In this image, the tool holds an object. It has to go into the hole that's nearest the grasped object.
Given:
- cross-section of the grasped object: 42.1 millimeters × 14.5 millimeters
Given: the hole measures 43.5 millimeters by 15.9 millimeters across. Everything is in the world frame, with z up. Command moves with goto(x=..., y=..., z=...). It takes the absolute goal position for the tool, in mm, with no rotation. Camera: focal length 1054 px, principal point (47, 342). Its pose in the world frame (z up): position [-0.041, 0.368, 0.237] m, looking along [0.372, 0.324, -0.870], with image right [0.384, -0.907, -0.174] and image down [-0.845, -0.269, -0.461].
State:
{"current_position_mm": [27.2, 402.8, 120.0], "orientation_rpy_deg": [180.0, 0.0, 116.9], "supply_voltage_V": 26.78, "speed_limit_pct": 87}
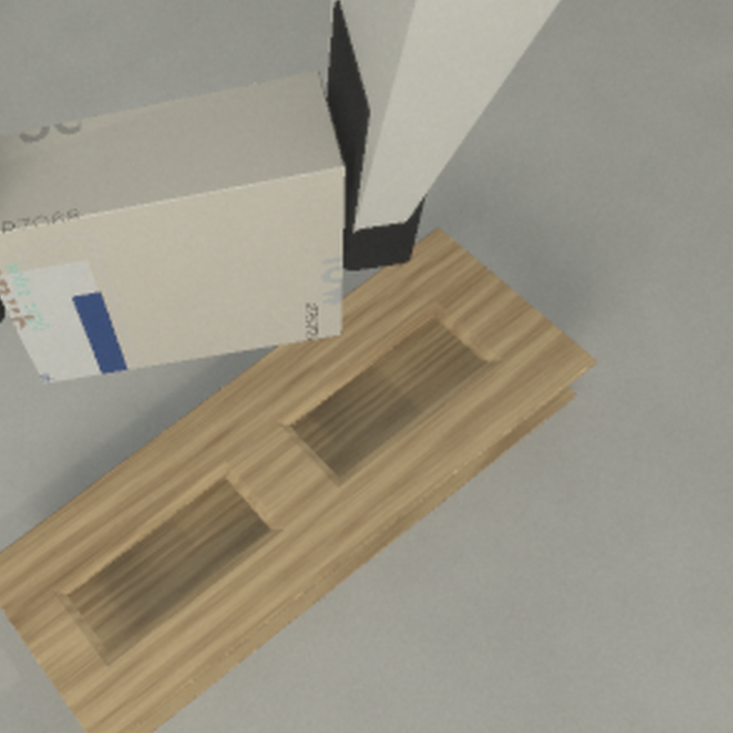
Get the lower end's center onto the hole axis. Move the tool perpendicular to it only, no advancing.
goto(x=14.2, y=407.2, z=120.0)

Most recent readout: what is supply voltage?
26.78 V

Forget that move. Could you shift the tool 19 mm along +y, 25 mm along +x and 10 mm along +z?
goto(x=52.2, y=421.8, z=130.0)
